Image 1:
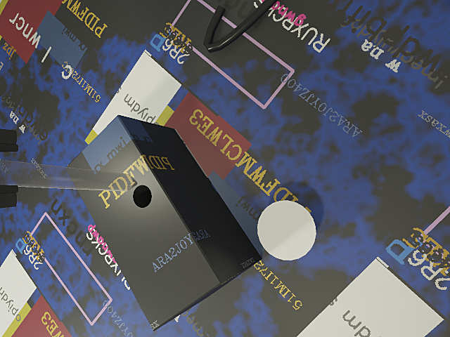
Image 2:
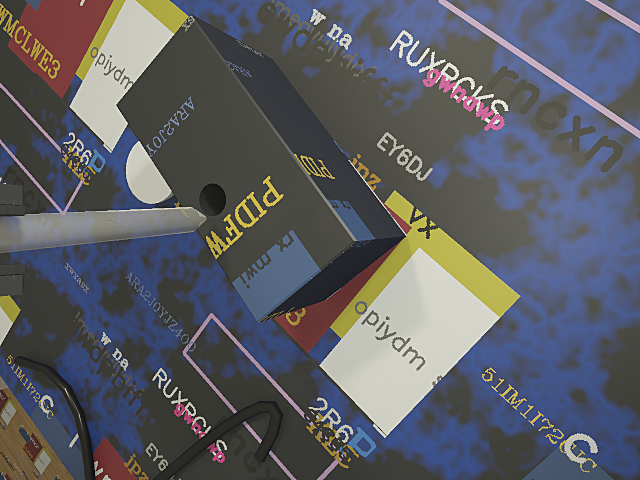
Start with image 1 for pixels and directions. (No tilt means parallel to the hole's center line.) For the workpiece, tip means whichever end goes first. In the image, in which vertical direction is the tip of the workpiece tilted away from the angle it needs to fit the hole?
Down

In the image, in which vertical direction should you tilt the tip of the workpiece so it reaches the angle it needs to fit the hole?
Up

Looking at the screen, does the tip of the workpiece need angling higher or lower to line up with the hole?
Higher

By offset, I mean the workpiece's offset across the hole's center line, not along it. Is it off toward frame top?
Yes

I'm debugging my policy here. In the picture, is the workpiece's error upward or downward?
Upward
